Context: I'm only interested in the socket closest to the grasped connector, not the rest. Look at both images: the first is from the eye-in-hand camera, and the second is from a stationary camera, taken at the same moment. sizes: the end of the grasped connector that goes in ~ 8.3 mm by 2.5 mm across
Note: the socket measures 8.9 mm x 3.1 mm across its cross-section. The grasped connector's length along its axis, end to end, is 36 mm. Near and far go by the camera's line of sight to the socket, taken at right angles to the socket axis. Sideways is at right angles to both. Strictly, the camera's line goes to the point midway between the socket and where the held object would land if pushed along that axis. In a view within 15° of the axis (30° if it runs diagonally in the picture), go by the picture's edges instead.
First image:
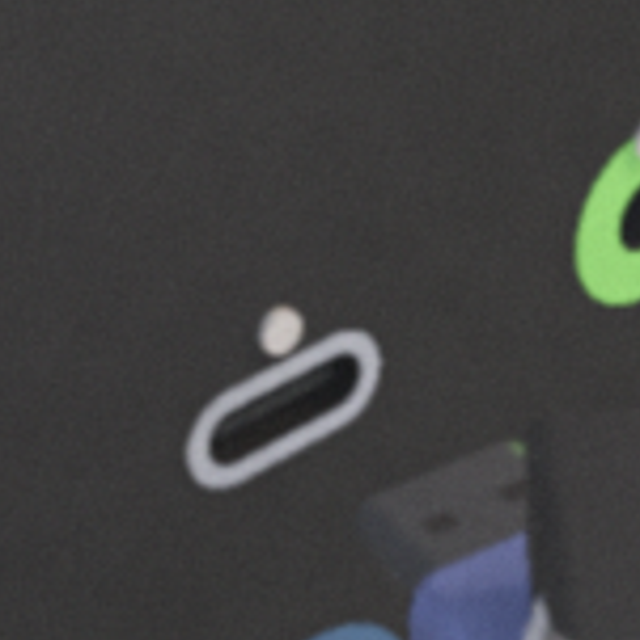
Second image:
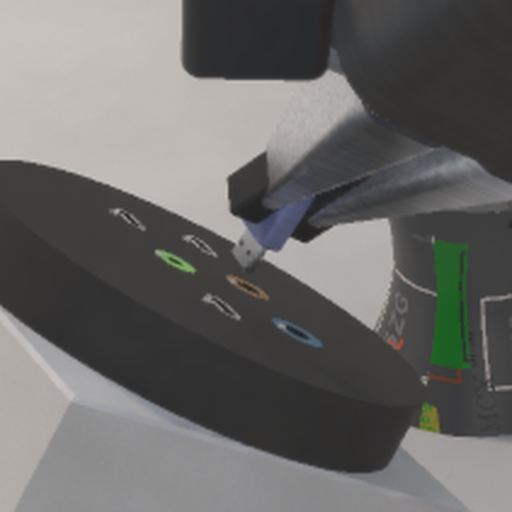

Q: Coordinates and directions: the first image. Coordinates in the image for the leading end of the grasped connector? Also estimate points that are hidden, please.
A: (436, 489)
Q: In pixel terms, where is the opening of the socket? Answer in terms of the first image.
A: (285, 408)
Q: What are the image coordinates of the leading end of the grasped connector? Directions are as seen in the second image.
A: (241, 262)
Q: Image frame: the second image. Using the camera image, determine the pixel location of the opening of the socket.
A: (223, 307)
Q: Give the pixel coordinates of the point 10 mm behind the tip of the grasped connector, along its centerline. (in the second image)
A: (267, 223)
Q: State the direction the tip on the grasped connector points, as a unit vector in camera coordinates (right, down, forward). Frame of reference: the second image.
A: [-0.54, 0.79, 0.30]
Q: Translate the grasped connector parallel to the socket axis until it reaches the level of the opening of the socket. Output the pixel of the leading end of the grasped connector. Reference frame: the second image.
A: (219, 305)
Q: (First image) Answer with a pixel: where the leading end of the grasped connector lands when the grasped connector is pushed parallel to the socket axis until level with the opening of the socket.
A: (287, 388)
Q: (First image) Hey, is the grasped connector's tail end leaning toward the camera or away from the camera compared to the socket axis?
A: Toward
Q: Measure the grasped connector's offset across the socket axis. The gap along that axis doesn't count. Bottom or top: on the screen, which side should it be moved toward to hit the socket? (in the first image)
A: bottom
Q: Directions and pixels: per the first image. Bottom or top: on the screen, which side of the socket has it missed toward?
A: top
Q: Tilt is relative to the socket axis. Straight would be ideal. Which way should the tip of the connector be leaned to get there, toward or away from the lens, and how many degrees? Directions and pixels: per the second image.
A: Toward the lens, 8°
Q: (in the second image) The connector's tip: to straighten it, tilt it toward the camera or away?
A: Toward, by 8°.
